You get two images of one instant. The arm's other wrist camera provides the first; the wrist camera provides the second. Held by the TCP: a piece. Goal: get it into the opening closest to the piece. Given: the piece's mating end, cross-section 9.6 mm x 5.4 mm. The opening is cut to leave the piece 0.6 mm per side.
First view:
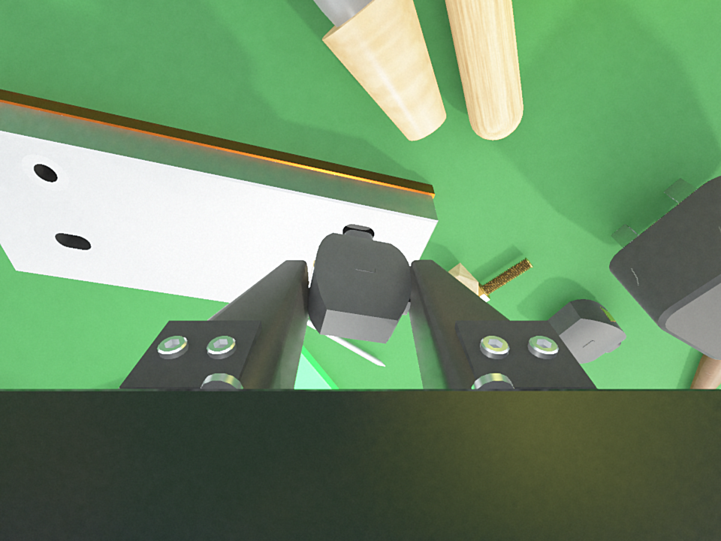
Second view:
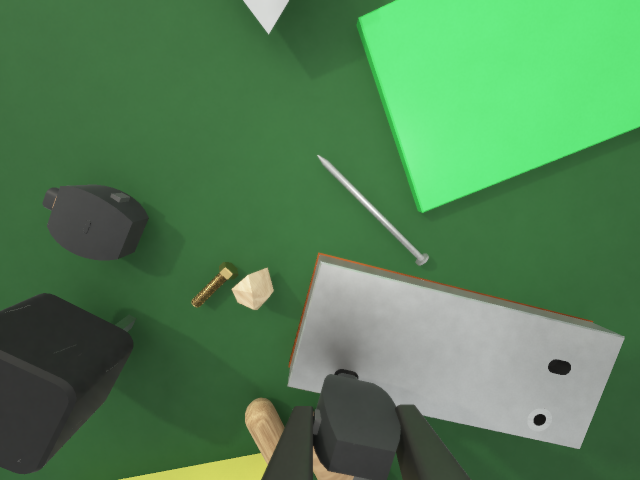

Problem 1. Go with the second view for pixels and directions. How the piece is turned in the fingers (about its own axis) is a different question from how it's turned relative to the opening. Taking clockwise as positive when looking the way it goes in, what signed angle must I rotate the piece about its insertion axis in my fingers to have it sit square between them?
-14°
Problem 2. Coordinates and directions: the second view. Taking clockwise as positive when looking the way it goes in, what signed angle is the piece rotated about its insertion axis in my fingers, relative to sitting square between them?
14°
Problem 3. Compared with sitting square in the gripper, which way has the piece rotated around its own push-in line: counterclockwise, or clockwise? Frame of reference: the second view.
It has rotated clockwise, by 14 degrees.
